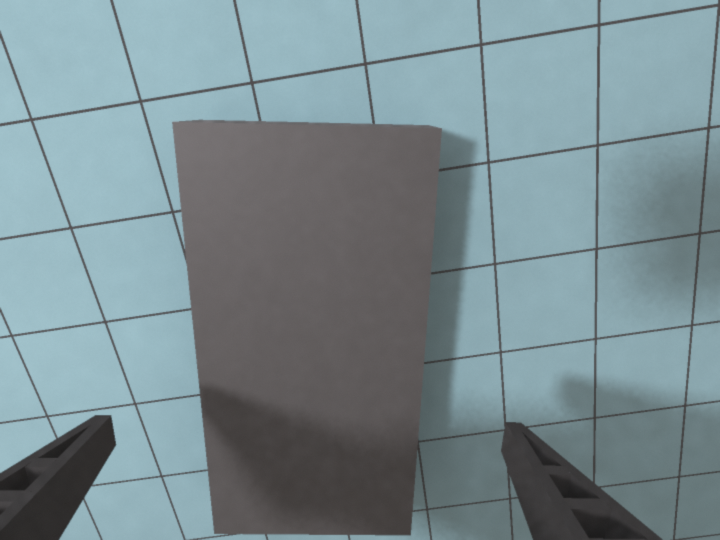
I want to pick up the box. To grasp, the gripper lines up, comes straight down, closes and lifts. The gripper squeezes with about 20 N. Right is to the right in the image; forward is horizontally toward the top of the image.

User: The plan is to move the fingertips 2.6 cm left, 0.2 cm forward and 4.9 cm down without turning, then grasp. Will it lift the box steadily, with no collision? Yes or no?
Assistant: No
